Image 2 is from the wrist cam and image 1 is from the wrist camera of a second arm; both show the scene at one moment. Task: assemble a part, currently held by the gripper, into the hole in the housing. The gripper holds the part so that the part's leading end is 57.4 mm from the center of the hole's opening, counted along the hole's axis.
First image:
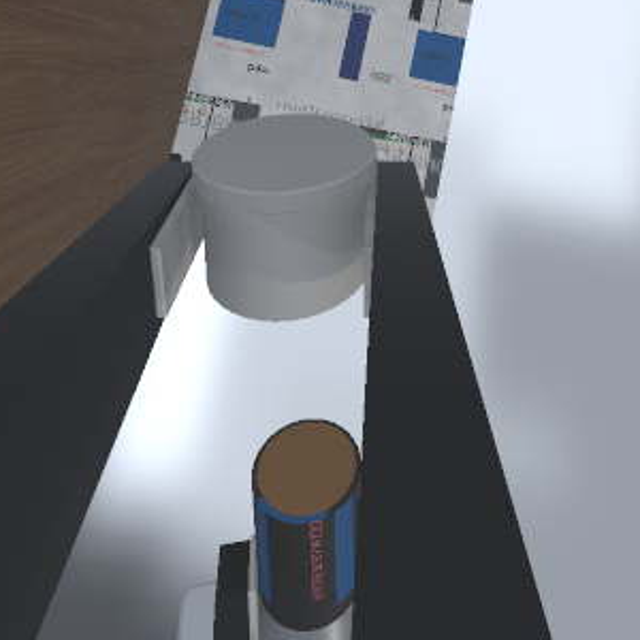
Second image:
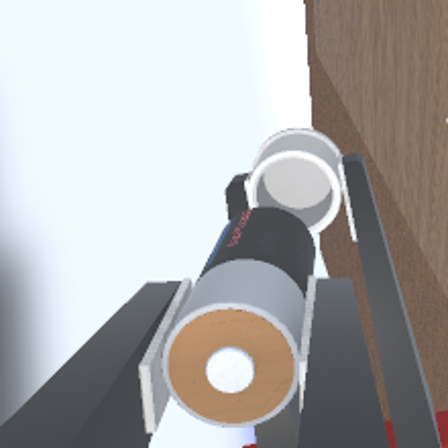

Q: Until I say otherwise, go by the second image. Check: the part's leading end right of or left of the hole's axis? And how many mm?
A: Left, 4.2 mm
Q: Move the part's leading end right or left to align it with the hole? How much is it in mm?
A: Right, 4.2 mm
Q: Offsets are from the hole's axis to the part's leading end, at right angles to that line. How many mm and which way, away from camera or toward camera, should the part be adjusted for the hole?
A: 5.8 mm away from the camera.
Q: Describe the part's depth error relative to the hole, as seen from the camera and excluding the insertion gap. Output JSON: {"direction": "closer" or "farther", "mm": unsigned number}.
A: {"direction": "closer", "mm": 5.8}
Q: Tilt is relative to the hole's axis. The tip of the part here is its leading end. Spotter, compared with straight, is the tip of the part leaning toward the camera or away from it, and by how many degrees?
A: Away from the camera, 2°
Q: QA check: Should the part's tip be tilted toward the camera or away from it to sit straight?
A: The tip should be tilted 2° toward the camera.
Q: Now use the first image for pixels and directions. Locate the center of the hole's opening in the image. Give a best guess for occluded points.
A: [289, 266]
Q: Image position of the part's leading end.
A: [306, 465]
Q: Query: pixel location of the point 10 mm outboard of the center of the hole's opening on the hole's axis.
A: [290, 308]
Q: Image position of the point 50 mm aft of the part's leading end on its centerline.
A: [313, 623]
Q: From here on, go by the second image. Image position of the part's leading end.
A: [266, 252]
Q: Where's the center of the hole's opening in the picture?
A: [294, 195]
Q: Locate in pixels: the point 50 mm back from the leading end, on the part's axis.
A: [231, 367]
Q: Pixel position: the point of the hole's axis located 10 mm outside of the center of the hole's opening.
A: [292, 206]
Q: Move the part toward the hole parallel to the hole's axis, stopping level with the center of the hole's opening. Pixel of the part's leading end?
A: [286, 178]
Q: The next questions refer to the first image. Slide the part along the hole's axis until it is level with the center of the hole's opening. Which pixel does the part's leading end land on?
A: [300, 247]
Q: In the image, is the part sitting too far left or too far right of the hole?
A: Right
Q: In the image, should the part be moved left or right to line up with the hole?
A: Left
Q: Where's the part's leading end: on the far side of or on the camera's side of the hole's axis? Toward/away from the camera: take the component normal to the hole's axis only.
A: Far side
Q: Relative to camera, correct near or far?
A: Near
